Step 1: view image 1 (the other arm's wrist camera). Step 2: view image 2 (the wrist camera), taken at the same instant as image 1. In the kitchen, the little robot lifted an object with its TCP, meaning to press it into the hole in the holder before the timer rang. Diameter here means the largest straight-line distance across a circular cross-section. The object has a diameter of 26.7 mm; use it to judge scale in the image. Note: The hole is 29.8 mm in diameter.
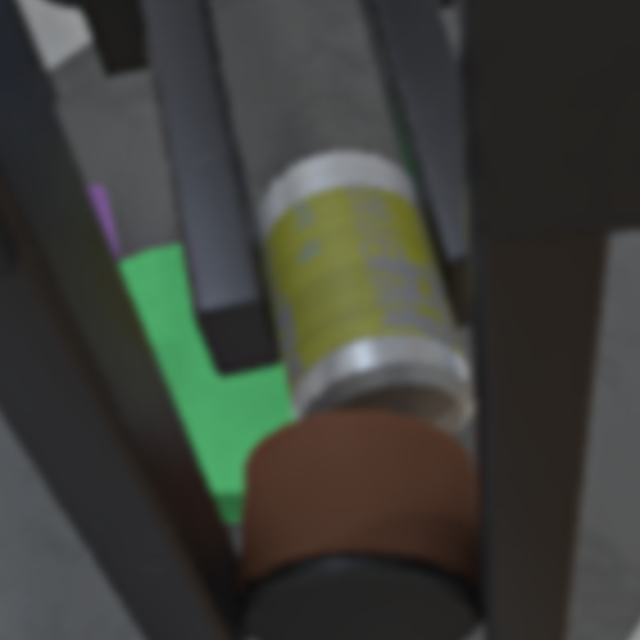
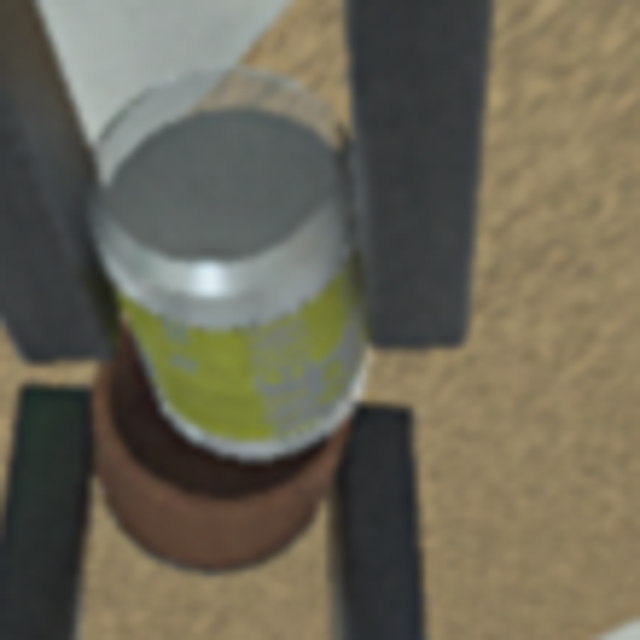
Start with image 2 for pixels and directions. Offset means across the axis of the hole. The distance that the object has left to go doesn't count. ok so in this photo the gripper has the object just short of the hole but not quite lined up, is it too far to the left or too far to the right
too far to the right
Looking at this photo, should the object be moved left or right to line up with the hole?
It should be moved left.
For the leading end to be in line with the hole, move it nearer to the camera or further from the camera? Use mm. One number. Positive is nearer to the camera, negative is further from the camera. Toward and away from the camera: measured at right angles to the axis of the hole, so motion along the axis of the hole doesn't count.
0.9
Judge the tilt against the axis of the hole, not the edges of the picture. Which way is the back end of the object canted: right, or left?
It's canted left.
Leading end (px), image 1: (388, 429)
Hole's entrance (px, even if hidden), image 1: (360, 475)
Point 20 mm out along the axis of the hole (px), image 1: (359, 360)
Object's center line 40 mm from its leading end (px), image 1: (338, 222)
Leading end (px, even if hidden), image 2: (262, 363)
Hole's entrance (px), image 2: (224, 392)
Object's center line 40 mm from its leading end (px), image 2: (220, 179)
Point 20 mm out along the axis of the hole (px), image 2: (234, 315)
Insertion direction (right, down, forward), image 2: [-0.14, 0.48, 0.87]
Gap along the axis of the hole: 7.7 mm
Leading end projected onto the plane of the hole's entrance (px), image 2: (257, 391)
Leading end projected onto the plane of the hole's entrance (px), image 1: (389, 474)
